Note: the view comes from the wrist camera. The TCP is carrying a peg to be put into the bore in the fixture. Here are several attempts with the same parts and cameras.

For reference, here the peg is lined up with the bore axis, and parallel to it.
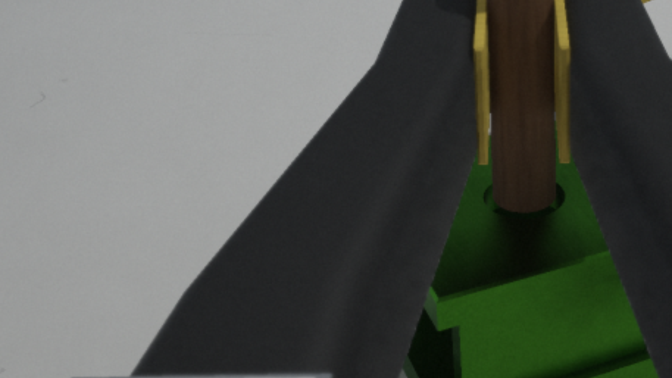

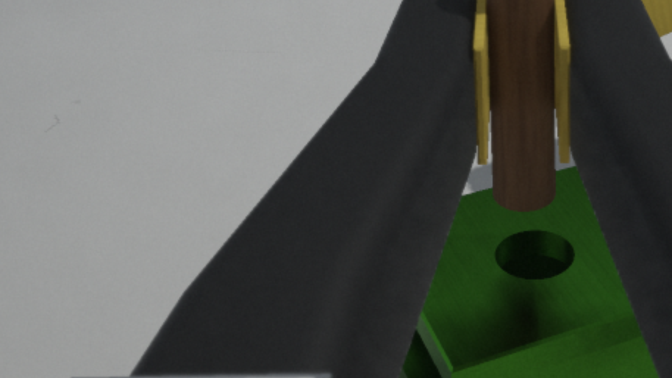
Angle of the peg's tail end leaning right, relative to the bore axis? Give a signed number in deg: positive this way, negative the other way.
0
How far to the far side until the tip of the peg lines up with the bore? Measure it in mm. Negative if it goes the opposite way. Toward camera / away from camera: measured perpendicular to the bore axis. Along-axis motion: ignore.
-0.9
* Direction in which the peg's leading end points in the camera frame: [0.03, 0.91, 0.42]

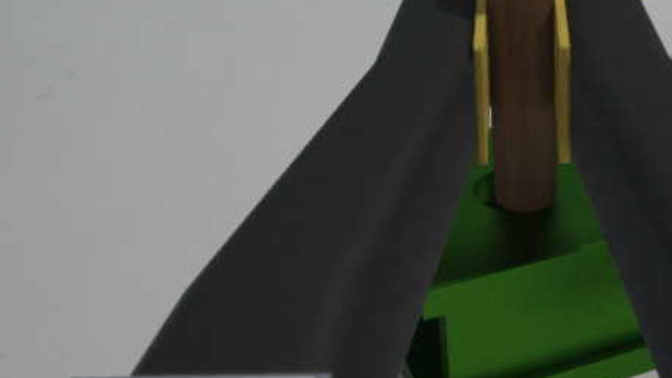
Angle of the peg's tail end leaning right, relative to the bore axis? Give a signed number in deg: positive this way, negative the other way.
-1
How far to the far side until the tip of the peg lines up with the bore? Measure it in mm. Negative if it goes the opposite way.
1.7
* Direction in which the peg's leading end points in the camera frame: [0.04, 0.90, 0.42]

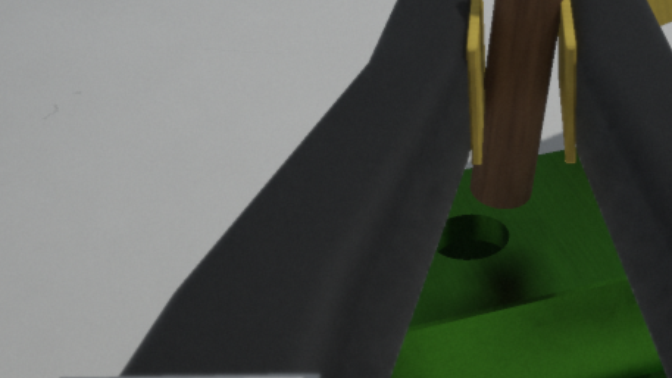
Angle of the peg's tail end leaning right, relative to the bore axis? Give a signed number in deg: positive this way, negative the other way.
8
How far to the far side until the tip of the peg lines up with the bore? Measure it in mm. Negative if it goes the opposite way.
-1.0
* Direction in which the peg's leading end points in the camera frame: [-0.12, 0.87, 0.48]
